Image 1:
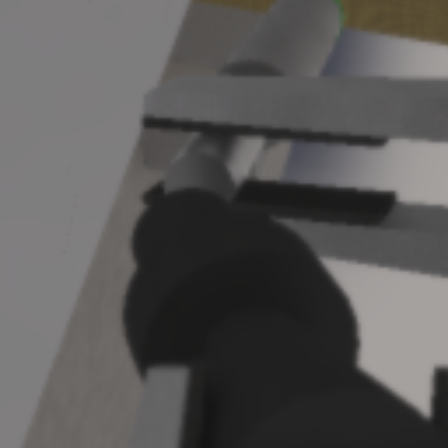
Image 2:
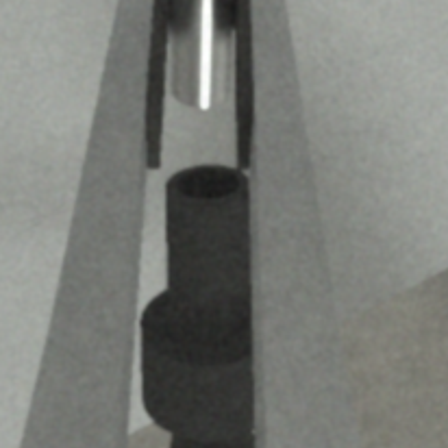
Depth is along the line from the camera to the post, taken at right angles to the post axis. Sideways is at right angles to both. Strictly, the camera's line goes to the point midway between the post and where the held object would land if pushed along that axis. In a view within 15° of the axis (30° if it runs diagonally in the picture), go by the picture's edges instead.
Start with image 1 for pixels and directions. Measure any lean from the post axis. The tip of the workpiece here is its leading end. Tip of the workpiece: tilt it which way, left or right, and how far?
19° to the right
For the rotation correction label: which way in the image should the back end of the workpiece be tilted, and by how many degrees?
Left, 19°
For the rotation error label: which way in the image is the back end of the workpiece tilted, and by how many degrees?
Right, 19°
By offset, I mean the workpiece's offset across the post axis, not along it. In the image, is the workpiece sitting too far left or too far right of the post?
Right
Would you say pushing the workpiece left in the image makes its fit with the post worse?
No
